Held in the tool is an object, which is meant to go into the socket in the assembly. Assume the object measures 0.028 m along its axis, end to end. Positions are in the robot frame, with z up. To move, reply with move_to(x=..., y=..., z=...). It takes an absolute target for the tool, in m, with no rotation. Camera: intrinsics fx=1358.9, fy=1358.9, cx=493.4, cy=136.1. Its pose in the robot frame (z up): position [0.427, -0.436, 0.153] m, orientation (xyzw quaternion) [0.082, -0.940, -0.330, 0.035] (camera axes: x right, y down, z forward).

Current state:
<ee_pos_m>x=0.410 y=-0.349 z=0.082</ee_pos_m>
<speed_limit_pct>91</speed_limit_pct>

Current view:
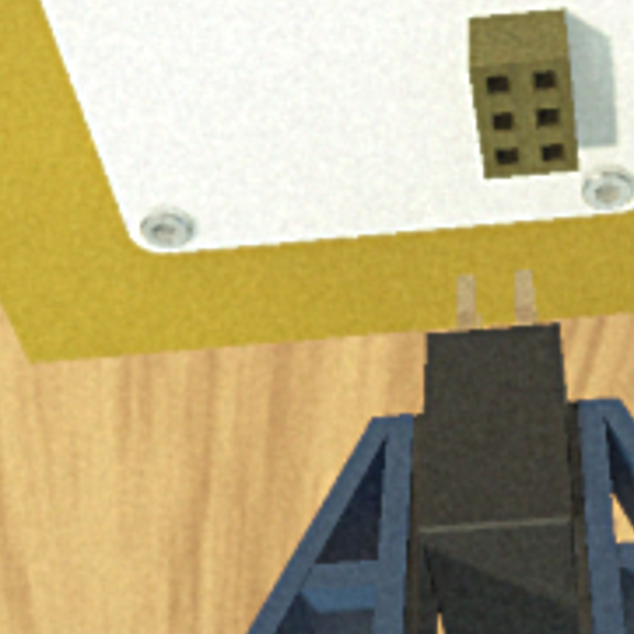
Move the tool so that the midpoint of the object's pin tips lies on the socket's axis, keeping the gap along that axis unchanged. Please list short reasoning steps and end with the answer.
Now at x=0.410 y=-0.349 z=0.082
Move by x=-0.003 y=0.001 z=0.000
x: 0.410 - 0.003 = 0.407
y: -0.349 + 0.001 = -0.348
z: 0.082 + 0.000 = 0.082
Answer: move_to(x=0.407, y=-0.348, z=0.082)
